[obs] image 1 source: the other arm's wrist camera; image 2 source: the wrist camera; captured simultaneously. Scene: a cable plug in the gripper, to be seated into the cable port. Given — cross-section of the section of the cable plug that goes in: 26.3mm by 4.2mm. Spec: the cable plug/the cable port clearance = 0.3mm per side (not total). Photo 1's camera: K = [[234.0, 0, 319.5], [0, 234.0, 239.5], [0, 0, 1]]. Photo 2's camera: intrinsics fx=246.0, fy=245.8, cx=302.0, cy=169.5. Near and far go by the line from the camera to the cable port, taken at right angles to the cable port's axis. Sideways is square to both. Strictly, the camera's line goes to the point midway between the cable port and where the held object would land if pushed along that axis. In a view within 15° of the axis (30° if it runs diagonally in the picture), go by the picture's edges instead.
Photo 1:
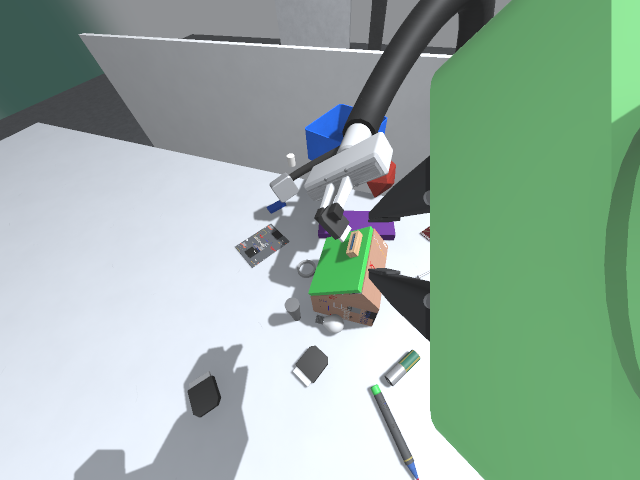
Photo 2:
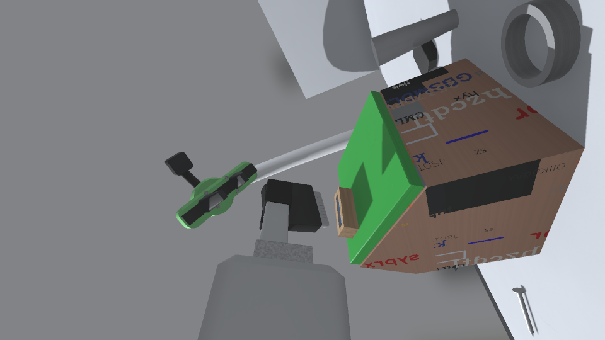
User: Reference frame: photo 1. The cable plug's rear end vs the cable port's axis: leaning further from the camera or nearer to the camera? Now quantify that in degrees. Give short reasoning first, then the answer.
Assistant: If it were straight, the cable plug would be seen about 54° from end-on
It's seen about 73° from end-on
Its rear end leans 73 - 54 = 19° further from the camera, so its tip points nearer to the camera
So: 19° further
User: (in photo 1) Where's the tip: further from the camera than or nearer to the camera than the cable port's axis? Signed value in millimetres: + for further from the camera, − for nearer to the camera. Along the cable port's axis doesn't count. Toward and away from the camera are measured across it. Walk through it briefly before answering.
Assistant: Photo 1: tip at [346, 235], cable port at [352, 241]
Photo 2: tip at [323, 209], cable port at [338, 210]
Let g be the gap along the axis, d the offset away from photo 1's camera, and s the offset to the right in photo 1
s ≈ 0.3 mm
In photo 1 it looks 10.4 mm out along the axis: 0.79 g + 0.61 d = 10.4
In photo 2 it looks 10.1 mm out along the axis: 0.95 g - 0.3 d + 0.04 s = 10.1
Solving: g = 11.4 mm, d = 2.3 mm
So: 2.3
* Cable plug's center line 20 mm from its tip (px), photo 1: [335, 223]
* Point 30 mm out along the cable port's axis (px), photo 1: [338, 226]
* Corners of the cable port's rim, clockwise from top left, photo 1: [352, 233], [356, 232], [351, 250], [348, 250]
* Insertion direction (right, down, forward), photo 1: [0.61, 0.59, 0.53]
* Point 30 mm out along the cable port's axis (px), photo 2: [295, 203]
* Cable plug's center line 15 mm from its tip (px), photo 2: [303, 206]
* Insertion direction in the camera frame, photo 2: [0.98, 0.17, 0.14]
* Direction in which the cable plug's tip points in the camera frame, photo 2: [0.88, 0.16, 0.44]
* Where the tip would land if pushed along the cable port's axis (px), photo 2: [339, 211]
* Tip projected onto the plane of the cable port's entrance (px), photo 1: [351, 240]
